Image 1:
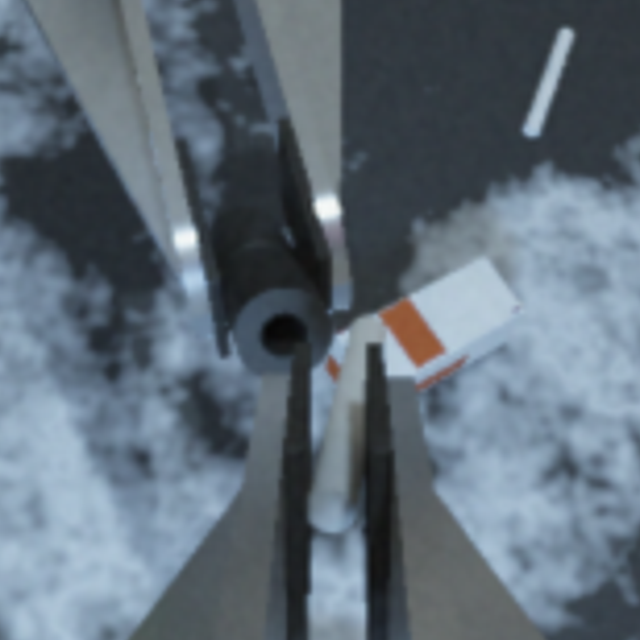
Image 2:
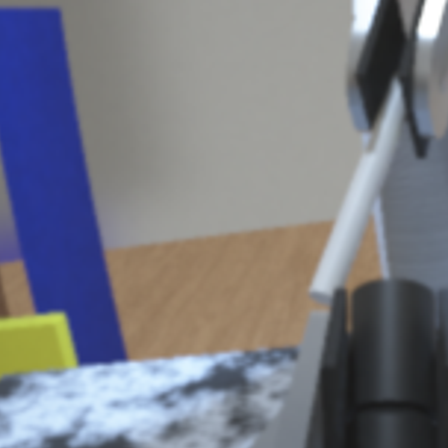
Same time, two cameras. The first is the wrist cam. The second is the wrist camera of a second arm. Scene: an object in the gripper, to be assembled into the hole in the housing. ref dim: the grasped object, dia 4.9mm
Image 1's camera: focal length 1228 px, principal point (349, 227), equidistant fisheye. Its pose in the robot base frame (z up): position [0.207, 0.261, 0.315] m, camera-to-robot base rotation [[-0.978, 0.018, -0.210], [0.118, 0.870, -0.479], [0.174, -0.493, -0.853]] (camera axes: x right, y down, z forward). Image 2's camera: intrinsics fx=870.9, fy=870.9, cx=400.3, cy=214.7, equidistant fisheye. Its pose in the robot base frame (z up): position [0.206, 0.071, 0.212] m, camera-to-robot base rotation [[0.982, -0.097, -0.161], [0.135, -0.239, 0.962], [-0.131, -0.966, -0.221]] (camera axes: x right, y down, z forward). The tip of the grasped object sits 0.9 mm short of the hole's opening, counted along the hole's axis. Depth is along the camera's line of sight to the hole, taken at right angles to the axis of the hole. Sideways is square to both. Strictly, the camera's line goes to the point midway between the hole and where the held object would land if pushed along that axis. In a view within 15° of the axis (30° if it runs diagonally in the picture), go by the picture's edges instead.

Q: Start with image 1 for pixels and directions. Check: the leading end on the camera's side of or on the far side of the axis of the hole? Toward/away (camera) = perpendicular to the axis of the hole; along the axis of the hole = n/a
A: far side
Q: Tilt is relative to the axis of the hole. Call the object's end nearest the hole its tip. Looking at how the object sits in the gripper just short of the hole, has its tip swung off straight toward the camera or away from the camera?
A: Its tip has swung 8° away from the camera.
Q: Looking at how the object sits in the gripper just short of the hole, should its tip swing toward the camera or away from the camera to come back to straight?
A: Its tip should swing 8° toward the camera.
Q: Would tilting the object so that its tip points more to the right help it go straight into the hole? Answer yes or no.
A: no
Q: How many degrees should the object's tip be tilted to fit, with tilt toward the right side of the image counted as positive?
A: -15°
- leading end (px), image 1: (367, 333)
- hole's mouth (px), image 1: (283, 335)
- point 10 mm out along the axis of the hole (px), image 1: (296, 364)
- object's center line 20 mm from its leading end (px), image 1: (355, 395)
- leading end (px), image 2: (323, 298)
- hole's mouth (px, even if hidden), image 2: (392, 298)
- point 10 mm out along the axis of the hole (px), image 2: (393, 242)
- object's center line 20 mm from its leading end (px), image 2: (363, 193)
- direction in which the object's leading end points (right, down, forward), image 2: [-0.29, 0.83, -0.47]
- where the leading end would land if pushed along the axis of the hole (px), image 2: (322, 303)
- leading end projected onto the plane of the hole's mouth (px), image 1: (366, 331)
